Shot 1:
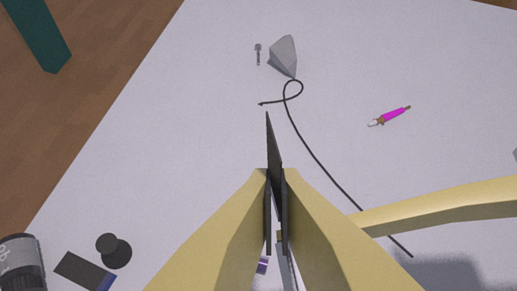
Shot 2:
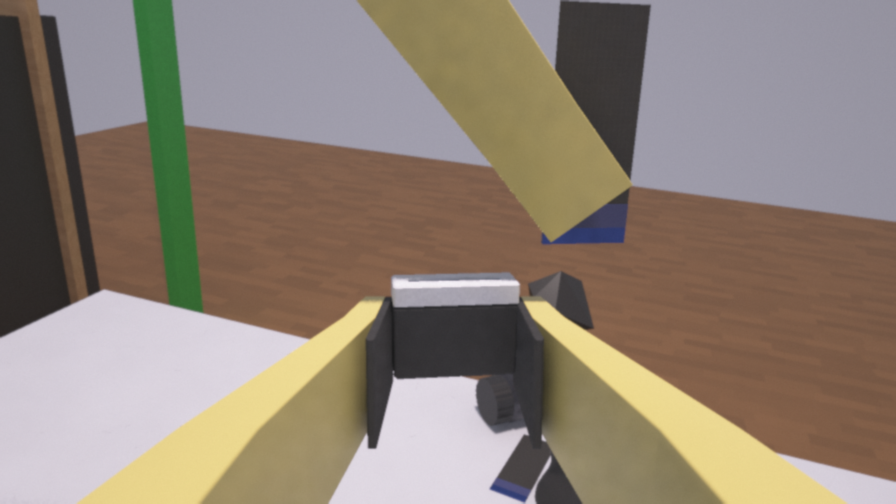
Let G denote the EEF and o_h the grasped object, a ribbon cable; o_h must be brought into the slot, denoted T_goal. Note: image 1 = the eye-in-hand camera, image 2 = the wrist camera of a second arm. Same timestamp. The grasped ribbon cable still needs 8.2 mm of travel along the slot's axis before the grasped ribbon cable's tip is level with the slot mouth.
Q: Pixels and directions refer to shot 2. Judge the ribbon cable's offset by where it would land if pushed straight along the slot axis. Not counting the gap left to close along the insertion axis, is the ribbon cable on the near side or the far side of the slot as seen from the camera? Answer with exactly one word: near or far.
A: far
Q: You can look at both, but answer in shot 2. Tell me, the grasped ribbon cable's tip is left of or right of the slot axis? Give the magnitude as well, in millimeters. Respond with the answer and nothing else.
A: Right, 31.1 mm
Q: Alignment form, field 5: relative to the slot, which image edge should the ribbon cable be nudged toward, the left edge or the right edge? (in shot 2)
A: Left edge
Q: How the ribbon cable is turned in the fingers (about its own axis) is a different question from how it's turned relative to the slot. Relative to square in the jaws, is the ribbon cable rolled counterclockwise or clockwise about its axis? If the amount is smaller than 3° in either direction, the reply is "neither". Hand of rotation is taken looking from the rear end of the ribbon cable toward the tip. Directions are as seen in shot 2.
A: Counterclockwise
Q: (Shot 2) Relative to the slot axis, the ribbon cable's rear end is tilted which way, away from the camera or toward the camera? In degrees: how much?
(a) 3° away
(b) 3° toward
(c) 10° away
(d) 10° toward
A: b
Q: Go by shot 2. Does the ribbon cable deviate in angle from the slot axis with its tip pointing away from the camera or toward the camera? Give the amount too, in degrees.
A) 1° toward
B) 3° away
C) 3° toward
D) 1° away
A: B
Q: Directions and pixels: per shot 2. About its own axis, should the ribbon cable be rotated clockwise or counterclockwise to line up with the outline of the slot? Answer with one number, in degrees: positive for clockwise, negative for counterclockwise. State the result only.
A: 2
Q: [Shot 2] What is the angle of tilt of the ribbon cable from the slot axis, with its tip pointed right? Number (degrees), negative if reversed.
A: -1
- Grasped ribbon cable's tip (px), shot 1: [273, 200]
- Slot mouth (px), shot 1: [292, 273]
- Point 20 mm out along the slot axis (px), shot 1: [291, 263]
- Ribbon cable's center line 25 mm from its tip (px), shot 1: [273, 176]
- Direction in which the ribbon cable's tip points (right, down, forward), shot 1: [0.04, 0.52, 0.85]
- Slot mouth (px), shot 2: [454, 279]
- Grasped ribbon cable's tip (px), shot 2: [582, 242]
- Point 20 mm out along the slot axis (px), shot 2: [456, 198]
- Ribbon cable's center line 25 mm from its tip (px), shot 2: [592, 142]
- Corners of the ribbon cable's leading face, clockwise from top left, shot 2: [541, 243], [621, 241], [623, 242], [542, 244]
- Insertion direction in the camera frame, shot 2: [-0.02, 0.97, 0.24]
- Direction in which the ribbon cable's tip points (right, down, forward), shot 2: [-0.03, 0.95, 0.30]
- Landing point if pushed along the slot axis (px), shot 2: [580, 274]
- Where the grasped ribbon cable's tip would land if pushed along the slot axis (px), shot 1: [274, 207]
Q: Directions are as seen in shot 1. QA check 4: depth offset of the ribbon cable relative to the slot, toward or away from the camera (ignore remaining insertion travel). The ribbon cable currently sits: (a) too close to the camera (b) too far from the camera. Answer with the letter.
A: b
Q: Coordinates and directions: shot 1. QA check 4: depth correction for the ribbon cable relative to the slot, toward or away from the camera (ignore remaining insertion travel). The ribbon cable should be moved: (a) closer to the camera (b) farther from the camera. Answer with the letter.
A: a
